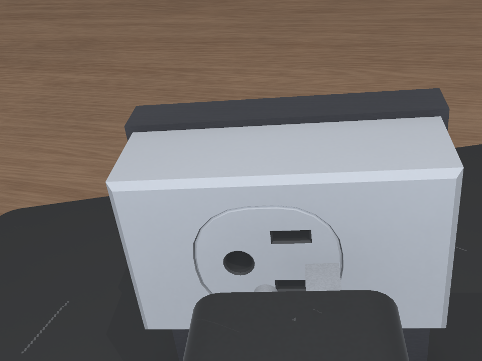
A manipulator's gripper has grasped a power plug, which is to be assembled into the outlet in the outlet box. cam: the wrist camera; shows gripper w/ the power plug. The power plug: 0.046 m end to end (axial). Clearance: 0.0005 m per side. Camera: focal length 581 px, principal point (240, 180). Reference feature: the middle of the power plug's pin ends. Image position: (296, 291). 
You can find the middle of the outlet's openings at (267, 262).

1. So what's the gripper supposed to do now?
Move the power plug 6 mm left and 2 mm to the near side. Then guide it straight in.
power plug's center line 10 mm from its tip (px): (296, 328)
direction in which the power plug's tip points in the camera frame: [0.08, -0.52, 0.85]
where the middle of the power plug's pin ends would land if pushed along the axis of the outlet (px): (296, 270)
